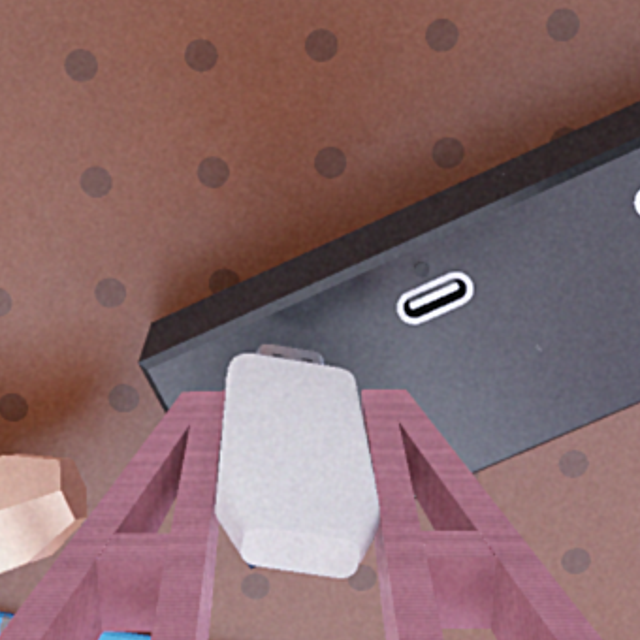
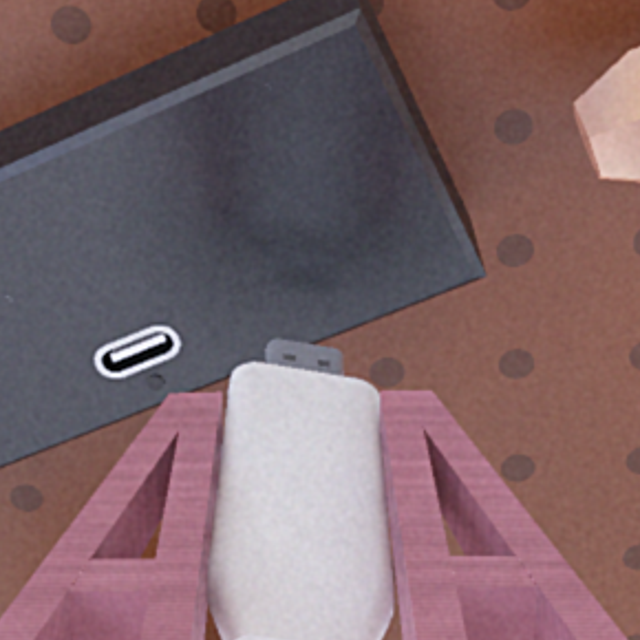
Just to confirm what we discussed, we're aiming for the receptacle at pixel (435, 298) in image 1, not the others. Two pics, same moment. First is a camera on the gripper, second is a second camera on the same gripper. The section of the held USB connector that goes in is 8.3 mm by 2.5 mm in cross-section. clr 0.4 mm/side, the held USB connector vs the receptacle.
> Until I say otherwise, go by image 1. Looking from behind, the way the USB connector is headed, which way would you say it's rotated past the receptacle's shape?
Clockwise.

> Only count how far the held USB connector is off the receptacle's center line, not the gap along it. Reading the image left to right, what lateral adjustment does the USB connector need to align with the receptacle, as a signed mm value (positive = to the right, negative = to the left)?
+20 mm

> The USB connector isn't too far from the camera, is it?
Yes, it is.

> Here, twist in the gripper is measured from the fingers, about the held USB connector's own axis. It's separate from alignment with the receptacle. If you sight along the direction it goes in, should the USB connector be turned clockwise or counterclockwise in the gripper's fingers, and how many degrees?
Counterclockwise, 11 degrees

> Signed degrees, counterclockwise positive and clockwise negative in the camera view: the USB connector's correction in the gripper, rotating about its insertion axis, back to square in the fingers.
11°
